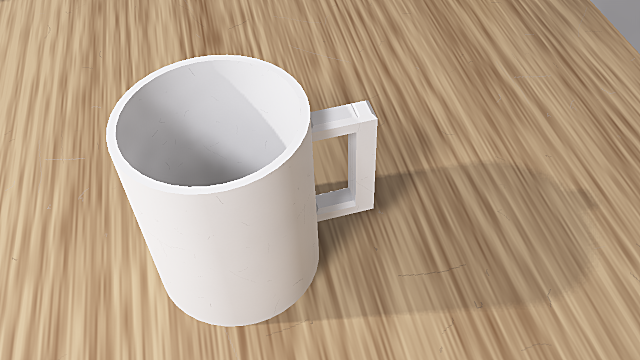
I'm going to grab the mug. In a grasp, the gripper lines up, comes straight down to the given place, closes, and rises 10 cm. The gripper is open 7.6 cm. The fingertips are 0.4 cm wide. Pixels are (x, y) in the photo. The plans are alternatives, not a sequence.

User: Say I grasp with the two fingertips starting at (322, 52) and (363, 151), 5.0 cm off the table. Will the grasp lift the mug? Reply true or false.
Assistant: false

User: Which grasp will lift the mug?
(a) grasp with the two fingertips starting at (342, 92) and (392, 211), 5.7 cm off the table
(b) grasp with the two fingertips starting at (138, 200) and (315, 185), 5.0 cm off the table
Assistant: (a)

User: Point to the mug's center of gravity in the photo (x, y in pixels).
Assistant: (242, 201)

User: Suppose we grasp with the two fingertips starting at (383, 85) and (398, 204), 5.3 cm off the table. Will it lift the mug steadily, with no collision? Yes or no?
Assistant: No

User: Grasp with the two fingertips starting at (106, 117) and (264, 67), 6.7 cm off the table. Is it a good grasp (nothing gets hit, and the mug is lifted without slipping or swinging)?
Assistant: No

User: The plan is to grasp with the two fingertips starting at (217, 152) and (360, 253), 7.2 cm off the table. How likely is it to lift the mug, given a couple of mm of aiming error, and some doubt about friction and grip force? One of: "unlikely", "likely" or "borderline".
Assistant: likely
